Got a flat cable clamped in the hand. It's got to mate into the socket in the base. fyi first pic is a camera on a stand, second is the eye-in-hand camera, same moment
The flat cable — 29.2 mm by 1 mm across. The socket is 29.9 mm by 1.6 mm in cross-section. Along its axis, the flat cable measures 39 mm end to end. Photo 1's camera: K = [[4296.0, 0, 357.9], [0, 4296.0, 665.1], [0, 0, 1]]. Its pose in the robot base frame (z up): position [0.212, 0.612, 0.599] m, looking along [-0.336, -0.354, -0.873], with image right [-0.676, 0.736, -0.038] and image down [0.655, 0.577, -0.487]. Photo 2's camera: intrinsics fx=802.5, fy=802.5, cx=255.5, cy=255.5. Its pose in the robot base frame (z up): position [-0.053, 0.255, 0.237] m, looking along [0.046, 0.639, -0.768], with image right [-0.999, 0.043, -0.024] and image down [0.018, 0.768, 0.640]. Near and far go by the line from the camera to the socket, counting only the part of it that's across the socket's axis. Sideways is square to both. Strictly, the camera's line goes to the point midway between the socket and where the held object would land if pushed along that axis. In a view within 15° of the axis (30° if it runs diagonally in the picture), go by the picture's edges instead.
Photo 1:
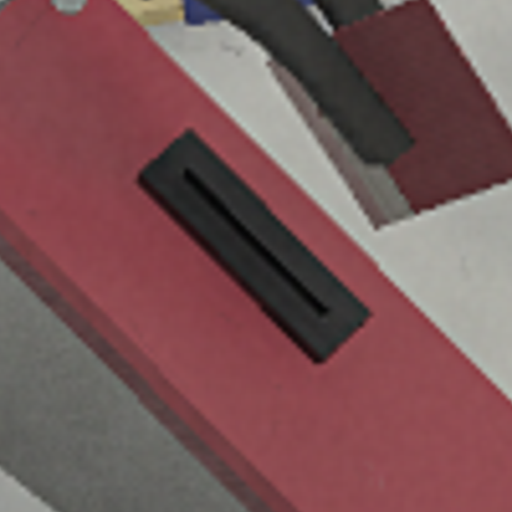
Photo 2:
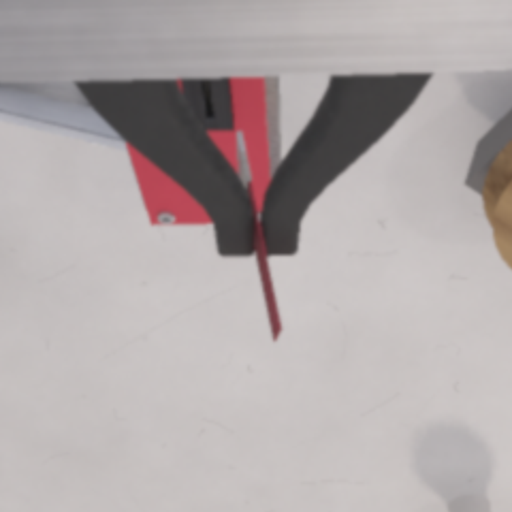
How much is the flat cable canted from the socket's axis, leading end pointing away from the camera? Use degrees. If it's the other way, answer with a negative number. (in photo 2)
-18.6

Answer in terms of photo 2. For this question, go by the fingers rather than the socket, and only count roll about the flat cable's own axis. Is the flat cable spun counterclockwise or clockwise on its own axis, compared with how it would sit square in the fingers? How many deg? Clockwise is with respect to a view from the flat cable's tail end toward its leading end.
clockwise, 1.4°
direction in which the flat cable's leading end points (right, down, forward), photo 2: [-0.20, -0.96, 0.17]
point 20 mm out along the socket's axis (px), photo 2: (200, 148)

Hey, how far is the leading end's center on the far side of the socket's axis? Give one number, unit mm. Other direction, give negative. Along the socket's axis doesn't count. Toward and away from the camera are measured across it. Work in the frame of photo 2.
-2.2

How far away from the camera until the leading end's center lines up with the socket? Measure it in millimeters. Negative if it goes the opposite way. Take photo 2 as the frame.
+2.2

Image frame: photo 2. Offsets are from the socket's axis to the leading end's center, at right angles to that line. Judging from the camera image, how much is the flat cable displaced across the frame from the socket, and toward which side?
8.3 mm toward the right
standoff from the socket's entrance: 22.9 mm
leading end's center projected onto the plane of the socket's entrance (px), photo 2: (241, 71)
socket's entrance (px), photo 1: (256, 242)
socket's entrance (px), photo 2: (204, 76)
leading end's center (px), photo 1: (322, 144)

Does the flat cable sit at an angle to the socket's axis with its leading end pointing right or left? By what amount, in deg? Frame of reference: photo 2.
left, 13.1°

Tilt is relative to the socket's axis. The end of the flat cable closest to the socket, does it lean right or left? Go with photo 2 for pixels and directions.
It leans left.
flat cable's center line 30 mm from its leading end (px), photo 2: (268, 294)
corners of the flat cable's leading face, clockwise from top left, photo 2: (236, 132), (241, 131), (241, 173), (237, 174)
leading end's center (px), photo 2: (239, 154)
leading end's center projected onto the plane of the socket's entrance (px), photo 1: (289, 200)
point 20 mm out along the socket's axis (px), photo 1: (284, 194)
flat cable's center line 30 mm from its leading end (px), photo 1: (444, 97)

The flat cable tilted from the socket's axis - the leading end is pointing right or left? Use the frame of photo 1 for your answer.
left
